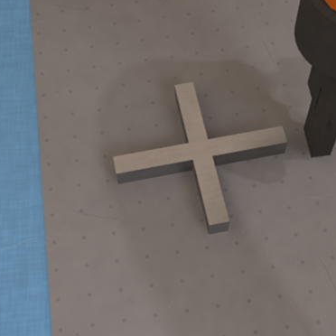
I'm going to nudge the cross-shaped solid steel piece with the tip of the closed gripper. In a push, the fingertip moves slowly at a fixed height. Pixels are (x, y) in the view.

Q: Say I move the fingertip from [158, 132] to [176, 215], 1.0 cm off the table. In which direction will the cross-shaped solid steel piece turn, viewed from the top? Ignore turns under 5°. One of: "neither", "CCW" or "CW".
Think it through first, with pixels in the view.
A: In the view, it goes mostly down.
The center of mass is at [200, 154].
The push's line passes left of the center of mass.
Pushing down, left of the center of mass, turns it counterclockwise.
Answer: CCW
